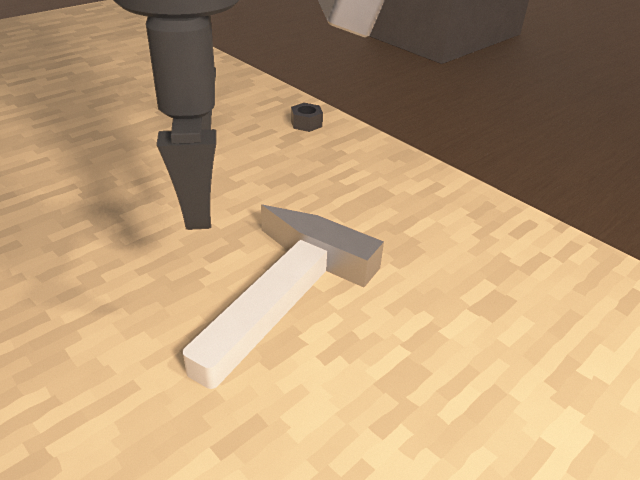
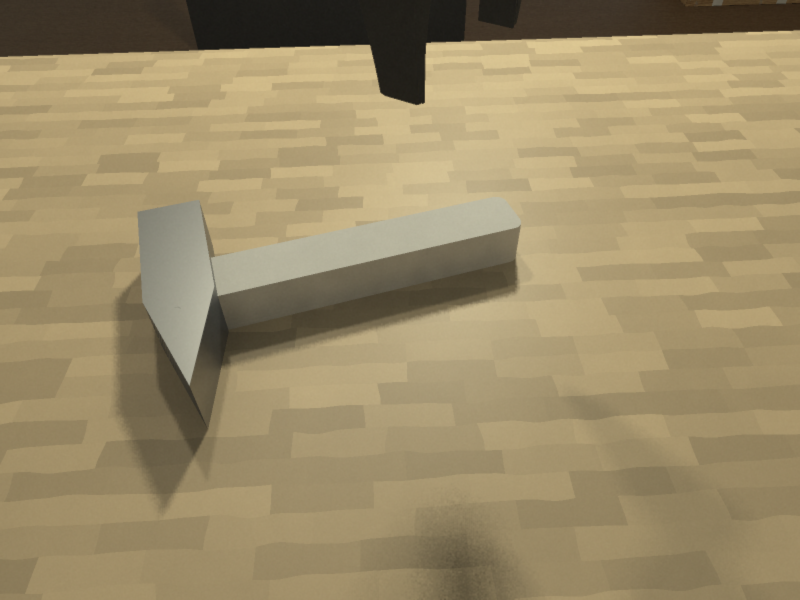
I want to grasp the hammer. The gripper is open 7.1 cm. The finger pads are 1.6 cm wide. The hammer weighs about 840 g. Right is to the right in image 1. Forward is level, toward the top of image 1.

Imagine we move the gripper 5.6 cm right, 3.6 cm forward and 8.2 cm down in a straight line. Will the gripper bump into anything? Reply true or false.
false
